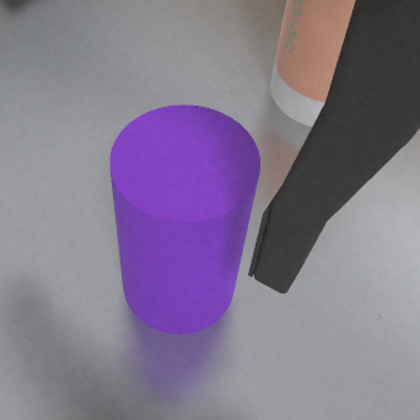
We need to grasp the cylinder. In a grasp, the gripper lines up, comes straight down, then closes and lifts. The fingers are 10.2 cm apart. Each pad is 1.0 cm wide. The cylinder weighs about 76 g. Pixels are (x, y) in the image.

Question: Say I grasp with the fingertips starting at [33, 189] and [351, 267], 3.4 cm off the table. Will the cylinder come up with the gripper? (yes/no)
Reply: yes
